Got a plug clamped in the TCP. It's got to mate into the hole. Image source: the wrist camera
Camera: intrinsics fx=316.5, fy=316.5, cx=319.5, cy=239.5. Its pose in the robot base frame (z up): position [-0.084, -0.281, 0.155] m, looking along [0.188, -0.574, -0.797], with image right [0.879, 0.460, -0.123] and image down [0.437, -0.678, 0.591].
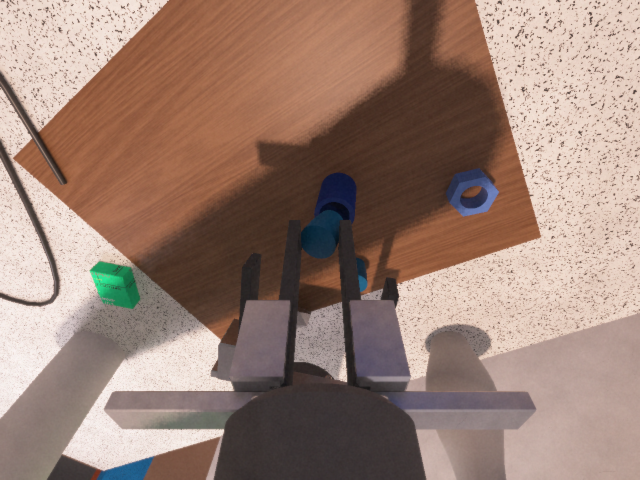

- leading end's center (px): (330, 222)
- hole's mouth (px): (334, 215)
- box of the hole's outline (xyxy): [319, 202, 349, 228]
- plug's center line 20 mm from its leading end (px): (319, 239)
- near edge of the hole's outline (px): (336, 202)
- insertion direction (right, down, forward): [0.12, -0.59, 0.80]
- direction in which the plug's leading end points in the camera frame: [0.33, -0.50, 0.80]
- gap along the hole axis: 16.3 mm
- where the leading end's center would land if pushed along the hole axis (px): (333, 207)
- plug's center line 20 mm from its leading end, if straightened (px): (327, 243)
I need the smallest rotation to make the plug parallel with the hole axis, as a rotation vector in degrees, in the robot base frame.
[-2, 13, 0]
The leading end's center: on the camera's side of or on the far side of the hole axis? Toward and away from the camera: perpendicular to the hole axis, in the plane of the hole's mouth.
camera's side
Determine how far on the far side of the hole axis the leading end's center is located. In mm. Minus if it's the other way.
-5.4
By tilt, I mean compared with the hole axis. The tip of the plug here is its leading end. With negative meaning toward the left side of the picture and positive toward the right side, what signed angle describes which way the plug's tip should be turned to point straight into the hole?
-12.5°
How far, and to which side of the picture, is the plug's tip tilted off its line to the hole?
12.5° to the right
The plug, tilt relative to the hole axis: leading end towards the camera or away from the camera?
away
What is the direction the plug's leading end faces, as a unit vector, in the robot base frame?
[0.22, 0.03, -0.97]
